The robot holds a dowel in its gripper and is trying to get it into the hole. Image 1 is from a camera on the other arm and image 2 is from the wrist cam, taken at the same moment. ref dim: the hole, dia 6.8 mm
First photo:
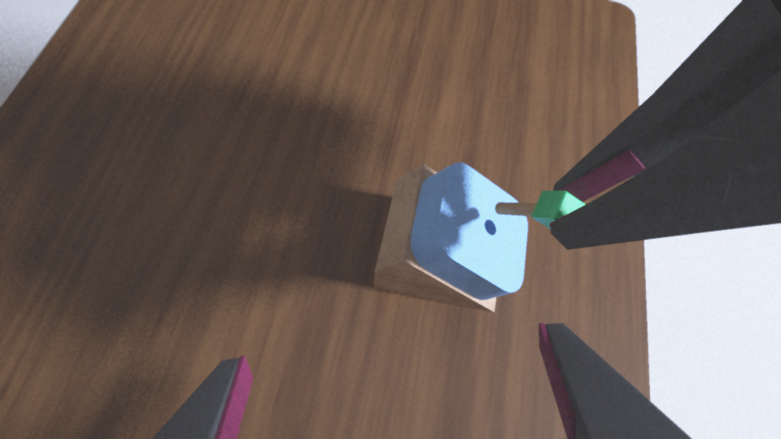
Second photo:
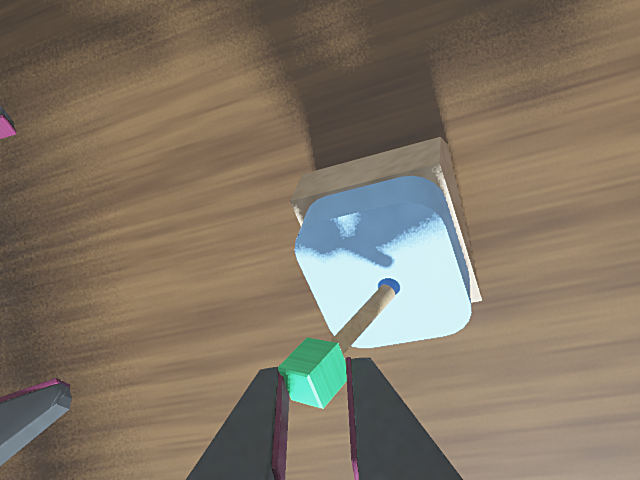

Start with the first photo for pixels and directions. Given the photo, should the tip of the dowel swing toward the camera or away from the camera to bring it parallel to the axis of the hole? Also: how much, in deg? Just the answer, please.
toward, 22°
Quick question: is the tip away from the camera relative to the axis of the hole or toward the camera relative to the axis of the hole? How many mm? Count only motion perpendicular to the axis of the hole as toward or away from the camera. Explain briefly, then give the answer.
The first photo: tip at (499, 208), hole at (490, 227)
The second photo: tip at (388, 291), hole at (388, 287)
Let g be the gap along the axis, d the offset away from the first photo's camera, and s the offset downward in the first photo
s ≈ -5.6 mm
In the first photo it looks 6.1 mm out along the axis: 0.79 g + 0.62 d + 0.01 s = 6.1
In the second photo it looks -0.1 mm across the axis (right is positive): 0.93 d - 0.38 s = -0.1
Solving: g = 9.7 mm, d = -2.4 mm
Final answer: toward, 2.4 mm
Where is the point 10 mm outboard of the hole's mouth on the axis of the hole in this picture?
(509, 219)
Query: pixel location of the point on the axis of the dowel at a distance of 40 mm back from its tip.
(569, 211)
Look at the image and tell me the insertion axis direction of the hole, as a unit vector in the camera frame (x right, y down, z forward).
[-0.62, 0.31, 0.72]
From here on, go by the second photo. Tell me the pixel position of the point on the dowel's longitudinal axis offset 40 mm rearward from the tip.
(300, 387)
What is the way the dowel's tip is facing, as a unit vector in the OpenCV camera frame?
[0.59, -0.51, 0.63]
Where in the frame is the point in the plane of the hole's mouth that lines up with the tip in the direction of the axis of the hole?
(391, 270)
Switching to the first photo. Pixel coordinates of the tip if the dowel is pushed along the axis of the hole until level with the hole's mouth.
(481, 216)
